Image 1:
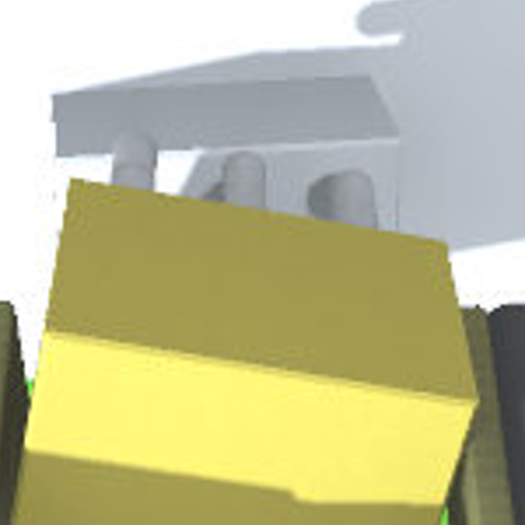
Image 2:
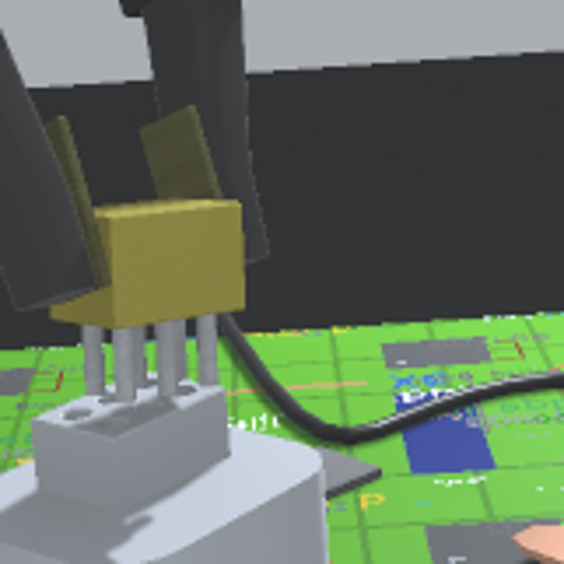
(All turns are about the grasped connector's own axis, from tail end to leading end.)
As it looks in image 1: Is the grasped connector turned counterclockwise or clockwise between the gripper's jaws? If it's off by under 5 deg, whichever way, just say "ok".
clockwise
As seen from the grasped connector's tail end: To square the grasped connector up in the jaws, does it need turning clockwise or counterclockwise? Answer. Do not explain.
counterclockwise
